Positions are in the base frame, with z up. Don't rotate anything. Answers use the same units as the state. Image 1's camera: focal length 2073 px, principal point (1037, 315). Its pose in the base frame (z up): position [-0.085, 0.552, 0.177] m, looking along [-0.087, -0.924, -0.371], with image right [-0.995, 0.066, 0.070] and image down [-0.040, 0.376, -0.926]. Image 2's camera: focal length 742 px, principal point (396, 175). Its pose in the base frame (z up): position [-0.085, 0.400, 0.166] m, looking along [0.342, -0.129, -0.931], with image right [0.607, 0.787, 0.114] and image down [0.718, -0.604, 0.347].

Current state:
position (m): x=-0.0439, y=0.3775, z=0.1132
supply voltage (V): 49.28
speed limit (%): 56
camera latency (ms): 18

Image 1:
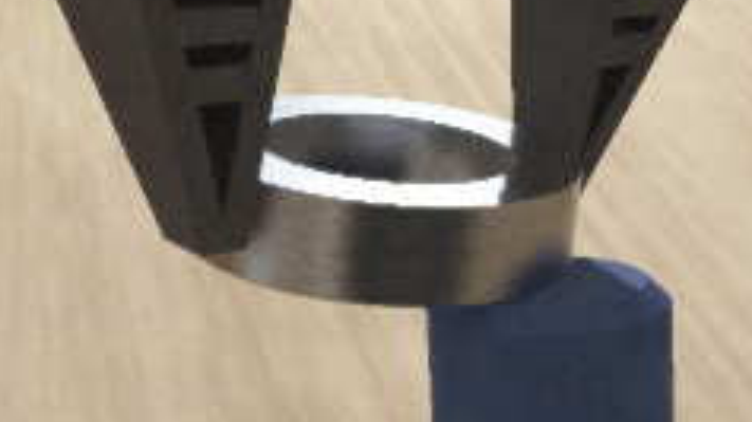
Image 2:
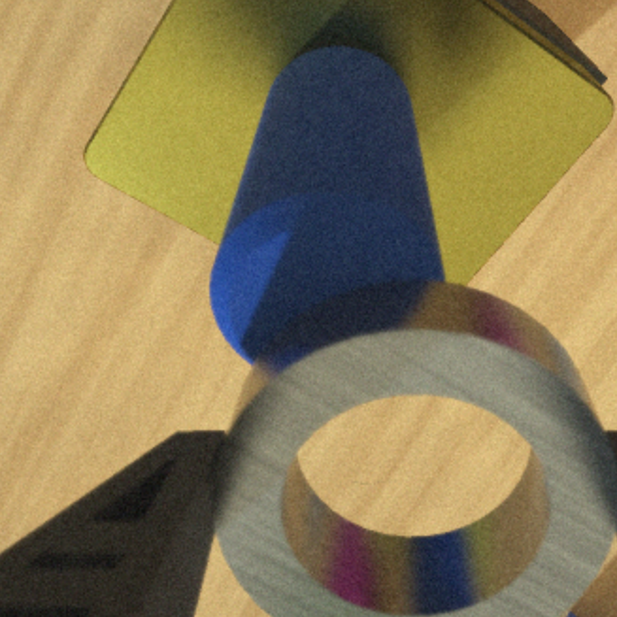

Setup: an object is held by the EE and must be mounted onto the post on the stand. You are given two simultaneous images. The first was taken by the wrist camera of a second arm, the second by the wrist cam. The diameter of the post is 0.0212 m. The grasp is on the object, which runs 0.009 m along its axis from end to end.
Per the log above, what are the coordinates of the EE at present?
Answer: x=-0.0439, y=0.3775, z=0.1132
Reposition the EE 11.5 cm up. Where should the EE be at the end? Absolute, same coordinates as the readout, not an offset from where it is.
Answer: x=-0.0439, y=0.3775, z=0.2282
